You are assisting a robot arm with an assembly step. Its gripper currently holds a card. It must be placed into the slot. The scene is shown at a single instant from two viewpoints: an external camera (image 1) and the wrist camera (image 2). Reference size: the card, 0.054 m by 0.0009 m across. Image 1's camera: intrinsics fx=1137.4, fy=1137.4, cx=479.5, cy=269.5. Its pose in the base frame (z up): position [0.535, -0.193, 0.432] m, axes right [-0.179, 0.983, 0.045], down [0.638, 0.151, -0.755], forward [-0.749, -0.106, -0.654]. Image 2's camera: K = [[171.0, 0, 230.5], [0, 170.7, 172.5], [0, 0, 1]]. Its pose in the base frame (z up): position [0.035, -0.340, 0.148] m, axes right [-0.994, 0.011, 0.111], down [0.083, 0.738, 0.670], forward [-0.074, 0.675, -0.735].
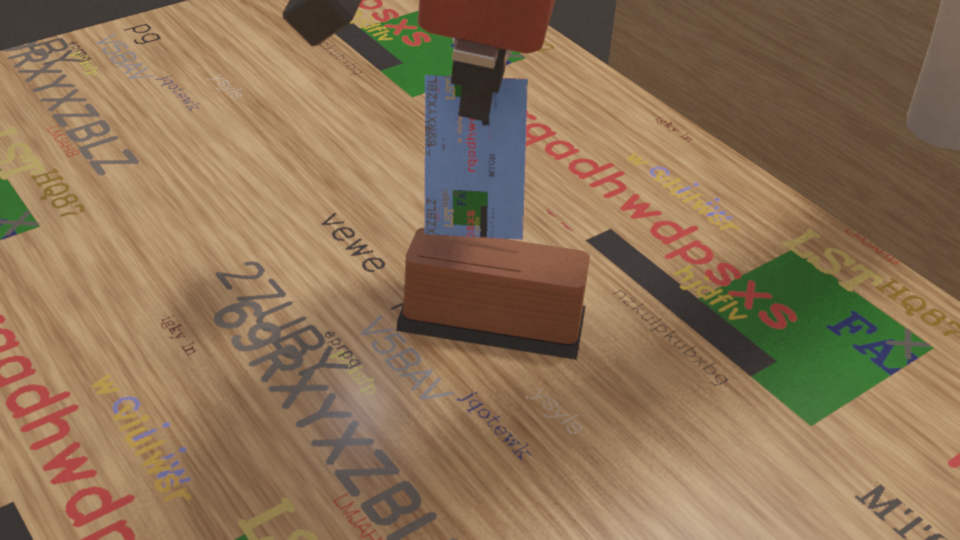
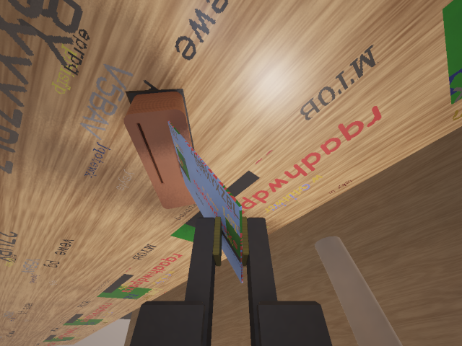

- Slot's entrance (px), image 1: (469,263)
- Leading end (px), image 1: (473,236)
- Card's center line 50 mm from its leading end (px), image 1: (475,145)
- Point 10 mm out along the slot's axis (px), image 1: (470,247)
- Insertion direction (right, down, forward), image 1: [-0.07, 0.84, 0.54]
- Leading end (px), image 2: (177,156)
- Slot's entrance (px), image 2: (152,158)
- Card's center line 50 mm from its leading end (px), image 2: (204,197)
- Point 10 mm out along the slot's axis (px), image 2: (150,166)
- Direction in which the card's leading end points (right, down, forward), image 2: [-0.50, -0.50, 0.70]
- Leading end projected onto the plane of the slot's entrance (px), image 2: (177,152)
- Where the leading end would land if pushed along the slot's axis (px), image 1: (472,244)
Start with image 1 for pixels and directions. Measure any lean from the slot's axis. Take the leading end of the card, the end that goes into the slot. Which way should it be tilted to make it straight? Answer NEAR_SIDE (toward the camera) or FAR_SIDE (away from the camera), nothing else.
FAR_SIDE
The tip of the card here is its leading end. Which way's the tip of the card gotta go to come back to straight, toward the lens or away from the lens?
Away
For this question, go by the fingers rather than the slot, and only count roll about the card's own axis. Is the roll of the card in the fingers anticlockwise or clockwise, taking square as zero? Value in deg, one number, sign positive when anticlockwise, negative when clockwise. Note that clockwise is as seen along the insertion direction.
3
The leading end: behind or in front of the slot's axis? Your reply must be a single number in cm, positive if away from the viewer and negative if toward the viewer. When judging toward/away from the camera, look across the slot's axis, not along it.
1.9
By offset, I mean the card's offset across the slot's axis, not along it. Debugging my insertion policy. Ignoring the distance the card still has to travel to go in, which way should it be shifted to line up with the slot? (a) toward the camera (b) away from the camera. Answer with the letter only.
a
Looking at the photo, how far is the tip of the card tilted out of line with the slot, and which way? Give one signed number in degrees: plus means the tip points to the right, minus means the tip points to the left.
3°
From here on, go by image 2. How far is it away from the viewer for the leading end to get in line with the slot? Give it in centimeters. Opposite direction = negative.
0.7
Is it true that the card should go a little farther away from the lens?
Yes
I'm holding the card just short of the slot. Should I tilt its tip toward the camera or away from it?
Toward the camera.
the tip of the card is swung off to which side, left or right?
left
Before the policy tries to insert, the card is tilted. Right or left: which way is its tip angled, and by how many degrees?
Left, 14 degrees
